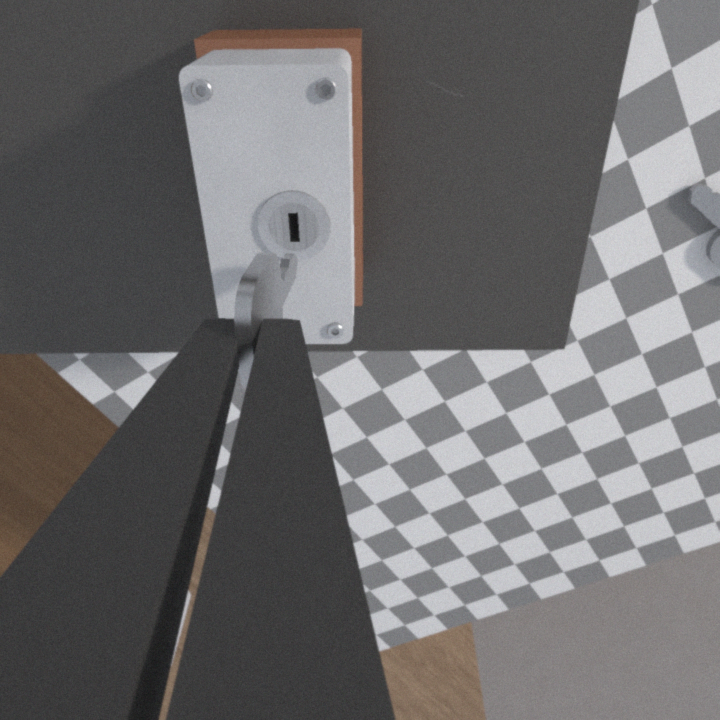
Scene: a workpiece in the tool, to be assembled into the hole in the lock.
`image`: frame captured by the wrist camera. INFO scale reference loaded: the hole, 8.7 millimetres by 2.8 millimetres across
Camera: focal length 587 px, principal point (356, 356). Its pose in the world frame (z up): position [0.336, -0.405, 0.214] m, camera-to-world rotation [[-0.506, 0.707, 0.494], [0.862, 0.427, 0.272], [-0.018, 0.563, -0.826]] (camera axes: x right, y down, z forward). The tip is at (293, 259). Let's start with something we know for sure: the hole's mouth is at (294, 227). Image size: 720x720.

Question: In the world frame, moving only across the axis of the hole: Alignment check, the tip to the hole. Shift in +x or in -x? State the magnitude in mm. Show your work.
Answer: Move right ≈ -2.0 mm, along [-0.23, 0.97, 0.00]
Move away from the camera ≈ -6.4 mm, along [0.97, 0.23, 0.00]
x: -2.0 × -0.23 + -6.4 × 0.97 = -5.7 mm
Answer: -x, 5.7 mm
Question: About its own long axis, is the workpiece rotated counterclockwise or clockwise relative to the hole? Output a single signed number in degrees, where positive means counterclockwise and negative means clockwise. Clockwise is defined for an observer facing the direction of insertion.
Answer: -2
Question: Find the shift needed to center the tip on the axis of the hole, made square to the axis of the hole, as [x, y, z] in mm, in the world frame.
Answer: [-5.7, -3.4, 0.0]
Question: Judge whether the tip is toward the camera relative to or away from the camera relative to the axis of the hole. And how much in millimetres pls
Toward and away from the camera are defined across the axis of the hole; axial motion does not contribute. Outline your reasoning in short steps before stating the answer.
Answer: Tip at (293, 259), hole at (294, 227)
Gap along the axis ≈ 6.9 mm
Pushed straight in, it lands at (295, 249)
Its miss has a component of 20.6 px away from the camera
Scale that way ≈ 3.24 px/mm
Offset = 20.6 / 3.24 = 6.4 mm
Answer: away, 6.4 mm
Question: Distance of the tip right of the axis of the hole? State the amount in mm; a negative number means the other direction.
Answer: 2.0
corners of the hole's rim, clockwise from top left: (287, 212), (297, 212), (300, 241), (290, 242)
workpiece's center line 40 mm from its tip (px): (257, 330)
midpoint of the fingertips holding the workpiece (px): (254, 327)
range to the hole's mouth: 17.1 cm
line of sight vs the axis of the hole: 23°
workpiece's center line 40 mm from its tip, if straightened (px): (273, 336)
